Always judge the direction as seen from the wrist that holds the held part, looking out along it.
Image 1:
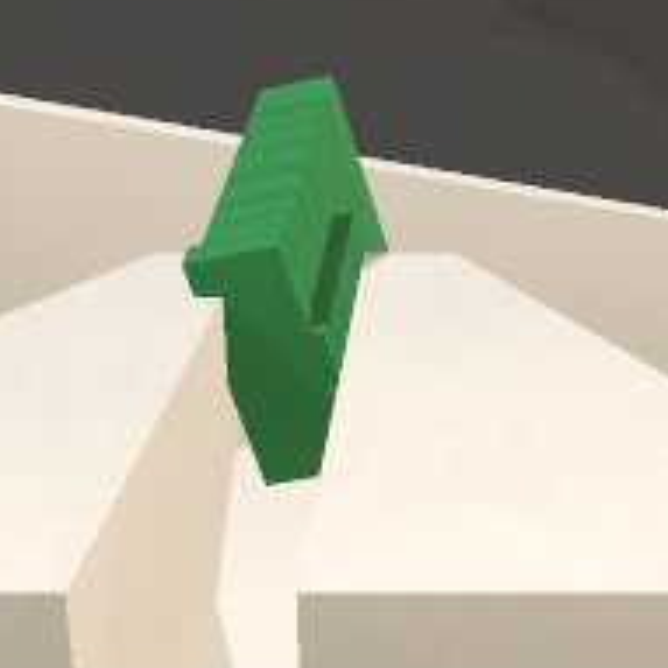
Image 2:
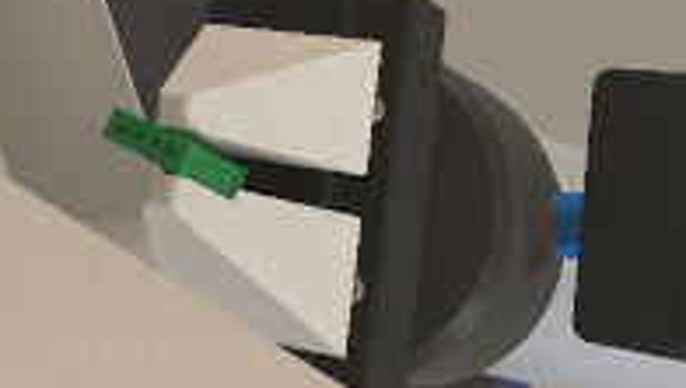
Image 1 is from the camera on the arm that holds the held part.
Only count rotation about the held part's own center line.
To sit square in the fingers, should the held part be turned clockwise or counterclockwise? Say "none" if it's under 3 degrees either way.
Clockwise
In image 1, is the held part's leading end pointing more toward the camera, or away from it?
Away
